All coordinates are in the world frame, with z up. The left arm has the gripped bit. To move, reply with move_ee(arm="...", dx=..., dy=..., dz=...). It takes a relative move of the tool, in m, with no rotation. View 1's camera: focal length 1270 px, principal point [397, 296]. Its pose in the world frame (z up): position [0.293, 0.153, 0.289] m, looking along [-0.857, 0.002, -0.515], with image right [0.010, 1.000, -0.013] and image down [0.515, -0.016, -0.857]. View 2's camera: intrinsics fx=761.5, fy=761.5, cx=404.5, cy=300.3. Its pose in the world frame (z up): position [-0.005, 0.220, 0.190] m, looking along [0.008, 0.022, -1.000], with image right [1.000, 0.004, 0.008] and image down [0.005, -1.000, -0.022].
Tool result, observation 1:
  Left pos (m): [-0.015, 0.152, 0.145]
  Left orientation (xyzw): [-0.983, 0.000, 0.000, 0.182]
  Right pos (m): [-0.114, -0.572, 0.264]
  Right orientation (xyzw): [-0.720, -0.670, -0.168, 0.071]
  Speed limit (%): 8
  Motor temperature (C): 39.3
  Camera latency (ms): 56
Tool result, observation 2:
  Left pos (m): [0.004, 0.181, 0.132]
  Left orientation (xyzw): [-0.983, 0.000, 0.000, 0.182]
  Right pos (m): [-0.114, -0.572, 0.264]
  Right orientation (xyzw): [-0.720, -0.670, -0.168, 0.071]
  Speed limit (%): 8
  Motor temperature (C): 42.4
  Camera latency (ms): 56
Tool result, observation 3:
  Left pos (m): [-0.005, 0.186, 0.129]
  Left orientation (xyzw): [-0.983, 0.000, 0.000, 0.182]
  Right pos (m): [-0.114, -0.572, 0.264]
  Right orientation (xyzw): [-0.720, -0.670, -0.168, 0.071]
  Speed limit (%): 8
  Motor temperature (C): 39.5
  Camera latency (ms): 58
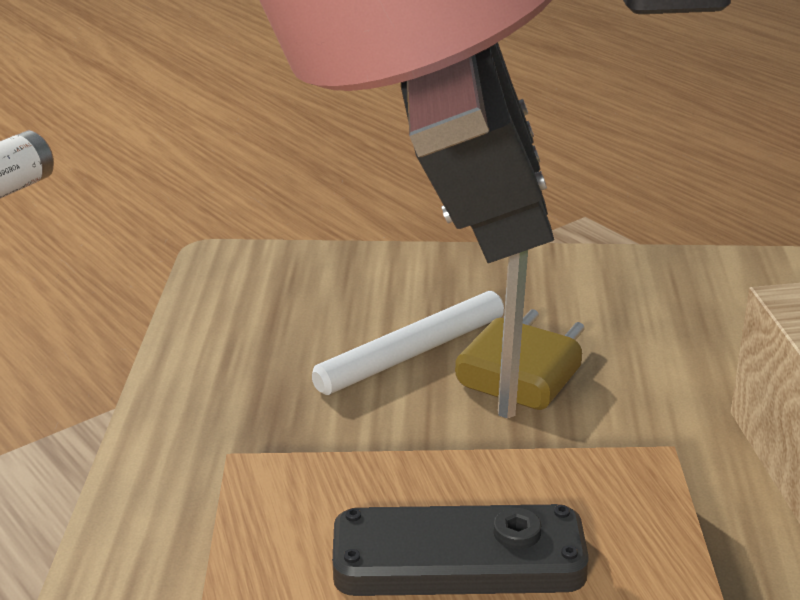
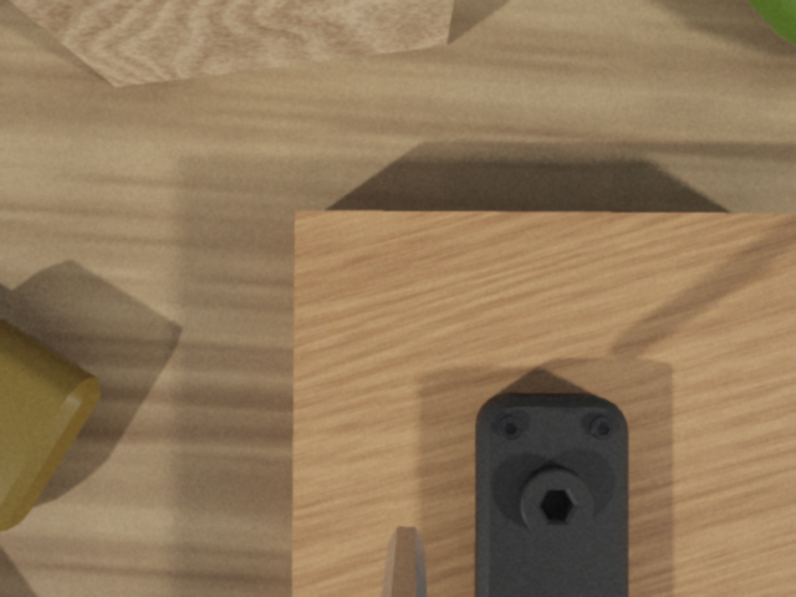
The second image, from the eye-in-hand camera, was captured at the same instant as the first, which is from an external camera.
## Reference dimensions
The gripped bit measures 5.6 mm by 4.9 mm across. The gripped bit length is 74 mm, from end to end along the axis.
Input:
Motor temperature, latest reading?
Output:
39.5 C

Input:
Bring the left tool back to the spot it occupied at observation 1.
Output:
move_ee(arm="left", dx=-0.010, dy=-0.034, dz=0.016)

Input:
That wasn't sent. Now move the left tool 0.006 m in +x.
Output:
move_ee(arm="left", dx=0.006, dy=0.000, dz=0.000)

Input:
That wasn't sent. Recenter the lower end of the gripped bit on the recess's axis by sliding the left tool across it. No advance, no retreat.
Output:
move_ee(arm="left", dx=0.027, dy=0.001, dz=0.000)
